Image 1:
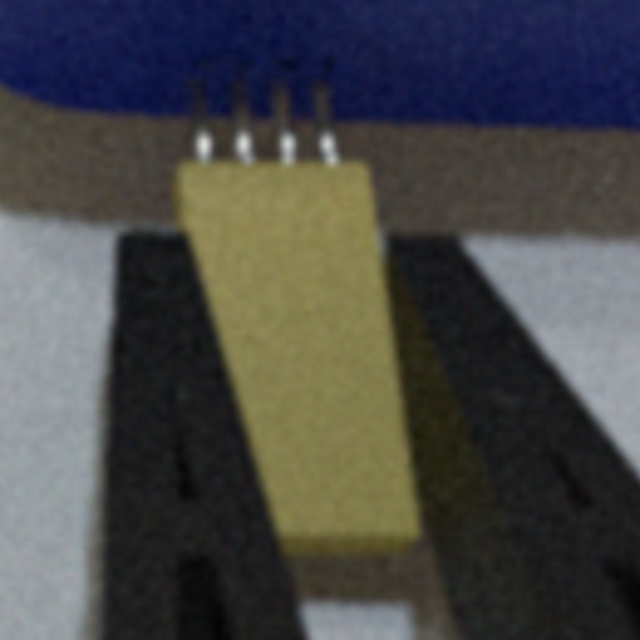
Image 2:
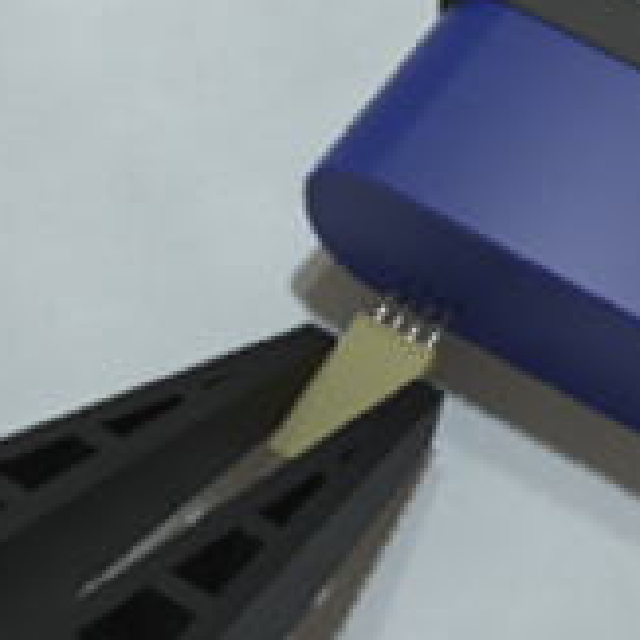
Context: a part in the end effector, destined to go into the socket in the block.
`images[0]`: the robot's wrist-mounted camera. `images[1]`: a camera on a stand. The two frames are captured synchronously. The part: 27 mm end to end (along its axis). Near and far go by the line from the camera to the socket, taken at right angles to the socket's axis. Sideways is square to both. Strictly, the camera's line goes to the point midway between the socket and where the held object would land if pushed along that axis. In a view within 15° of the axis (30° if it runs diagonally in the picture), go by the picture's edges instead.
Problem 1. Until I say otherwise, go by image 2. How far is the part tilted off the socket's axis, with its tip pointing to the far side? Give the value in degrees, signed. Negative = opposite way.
-9
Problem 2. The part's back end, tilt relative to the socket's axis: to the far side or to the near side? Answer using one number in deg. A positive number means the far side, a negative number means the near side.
9
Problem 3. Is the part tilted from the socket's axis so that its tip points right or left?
left
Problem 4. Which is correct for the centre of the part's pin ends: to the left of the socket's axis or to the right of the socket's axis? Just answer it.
left
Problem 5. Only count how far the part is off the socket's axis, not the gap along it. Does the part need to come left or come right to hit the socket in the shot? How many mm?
Right, 0.7 mm
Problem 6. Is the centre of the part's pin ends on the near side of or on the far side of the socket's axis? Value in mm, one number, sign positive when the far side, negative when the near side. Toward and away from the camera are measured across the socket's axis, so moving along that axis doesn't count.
0.3
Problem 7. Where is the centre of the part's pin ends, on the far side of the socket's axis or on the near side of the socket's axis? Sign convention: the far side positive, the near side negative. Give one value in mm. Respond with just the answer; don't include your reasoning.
0.3
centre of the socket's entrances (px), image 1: [266, 64]
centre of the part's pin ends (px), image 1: [257, 81]
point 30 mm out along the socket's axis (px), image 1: [340, 562]
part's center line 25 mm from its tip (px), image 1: [308, 515]
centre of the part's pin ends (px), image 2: [424, 300]
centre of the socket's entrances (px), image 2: [434, 296]
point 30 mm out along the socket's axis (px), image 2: [296, 472]
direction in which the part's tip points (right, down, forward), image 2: [0.52, -0.77, 0.38]
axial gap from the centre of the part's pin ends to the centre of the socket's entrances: 1.2 mm
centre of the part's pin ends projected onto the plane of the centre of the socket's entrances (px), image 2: [429, 293]
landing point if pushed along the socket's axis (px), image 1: [255, 64]
